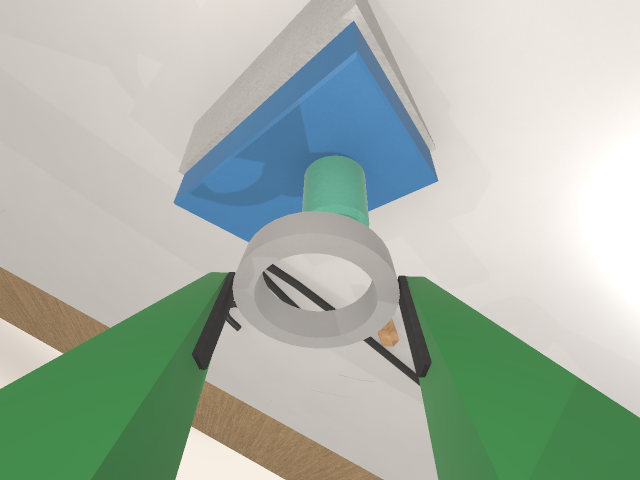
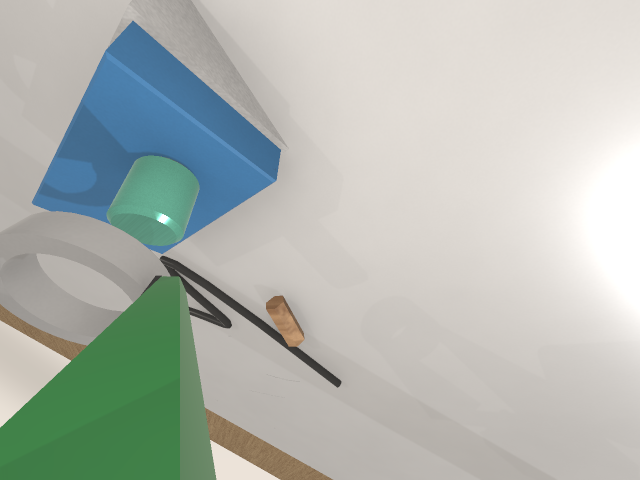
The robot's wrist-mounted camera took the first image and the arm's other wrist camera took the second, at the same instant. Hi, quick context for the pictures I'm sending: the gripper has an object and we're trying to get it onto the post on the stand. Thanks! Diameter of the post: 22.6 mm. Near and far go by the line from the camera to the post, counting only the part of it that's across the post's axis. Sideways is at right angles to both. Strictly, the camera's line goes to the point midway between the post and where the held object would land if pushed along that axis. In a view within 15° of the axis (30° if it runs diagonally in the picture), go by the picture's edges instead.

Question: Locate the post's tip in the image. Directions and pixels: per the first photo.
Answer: (334, 231)
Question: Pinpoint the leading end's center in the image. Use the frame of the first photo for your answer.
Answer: (317, 275)
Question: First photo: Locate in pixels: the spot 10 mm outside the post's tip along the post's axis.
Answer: (335, 257)
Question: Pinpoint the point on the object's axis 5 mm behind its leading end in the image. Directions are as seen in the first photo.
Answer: (316, 287)
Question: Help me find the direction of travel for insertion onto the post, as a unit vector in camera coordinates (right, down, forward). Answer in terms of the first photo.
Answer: [0.02, -0.85, 0.53]
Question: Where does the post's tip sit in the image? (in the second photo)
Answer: (145, 231)
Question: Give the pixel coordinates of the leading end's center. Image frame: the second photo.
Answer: (99, 275)
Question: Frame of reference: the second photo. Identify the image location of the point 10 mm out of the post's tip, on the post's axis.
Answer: (133, 257)
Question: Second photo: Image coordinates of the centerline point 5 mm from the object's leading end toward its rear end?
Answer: (86, 287)
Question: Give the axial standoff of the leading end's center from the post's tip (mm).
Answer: 17.2
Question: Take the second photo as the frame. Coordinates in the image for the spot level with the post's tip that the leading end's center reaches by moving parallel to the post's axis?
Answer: (123, 225)
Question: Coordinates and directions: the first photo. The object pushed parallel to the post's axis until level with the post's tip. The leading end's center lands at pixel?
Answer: (318, 225)
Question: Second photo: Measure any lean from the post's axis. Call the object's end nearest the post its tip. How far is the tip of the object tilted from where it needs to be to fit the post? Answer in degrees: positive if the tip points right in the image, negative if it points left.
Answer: +15°
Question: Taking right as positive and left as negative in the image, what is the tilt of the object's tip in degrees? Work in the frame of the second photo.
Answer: 15°
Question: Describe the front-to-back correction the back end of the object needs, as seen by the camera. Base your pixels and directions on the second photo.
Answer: Leaning away from the camera
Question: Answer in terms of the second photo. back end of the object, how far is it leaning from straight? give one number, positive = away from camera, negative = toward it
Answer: -16°
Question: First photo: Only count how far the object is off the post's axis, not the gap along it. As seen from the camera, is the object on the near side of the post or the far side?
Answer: near
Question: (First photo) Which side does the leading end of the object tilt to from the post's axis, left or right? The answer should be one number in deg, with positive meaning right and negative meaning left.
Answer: 1
